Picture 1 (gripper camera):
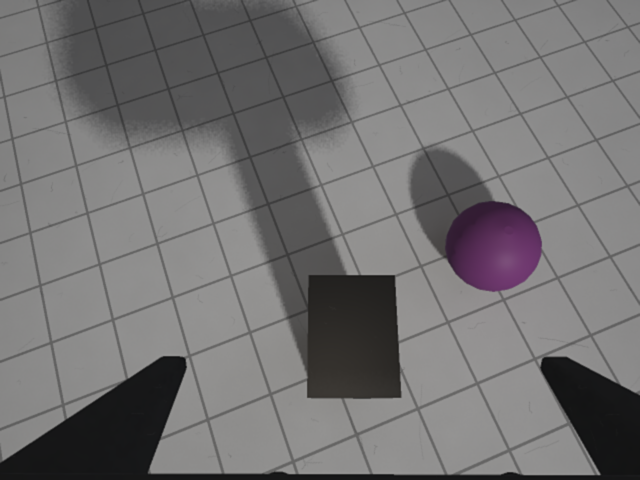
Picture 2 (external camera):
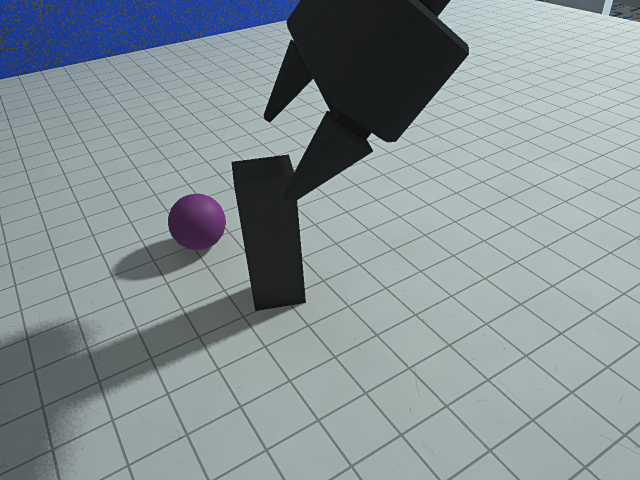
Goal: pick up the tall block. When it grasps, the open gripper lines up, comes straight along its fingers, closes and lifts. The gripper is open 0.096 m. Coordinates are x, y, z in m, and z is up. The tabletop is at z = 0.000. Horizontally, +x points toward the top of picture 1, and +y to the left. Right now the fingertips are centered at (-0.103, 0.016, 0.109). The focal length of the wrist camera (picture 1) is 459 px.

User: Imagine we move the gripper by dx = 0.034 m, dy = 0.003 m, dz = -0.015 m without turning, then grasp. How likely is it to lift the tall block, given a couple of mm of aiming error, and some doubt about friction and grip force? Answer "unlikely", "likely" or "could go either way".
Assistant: could go either way

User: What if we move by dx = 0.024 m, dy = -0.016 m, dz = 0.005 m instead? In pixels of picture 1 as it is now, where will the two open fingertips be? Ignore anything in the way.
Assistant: (246, 272) and (592, 272)

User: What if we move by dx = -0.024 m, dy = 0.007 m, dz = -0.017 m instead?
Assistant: (172, 452) and (504, 454)

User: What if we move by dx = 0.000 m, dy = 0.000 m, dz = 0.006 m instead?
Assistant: (179, 361) and (551, 361)

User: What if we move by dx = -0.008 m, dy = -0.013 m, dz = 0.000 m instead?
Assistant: (233, 392) and (595, 393)

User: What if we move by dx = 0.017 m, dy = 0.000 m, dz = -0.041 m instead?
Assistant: (222, 324) and (484, 324)
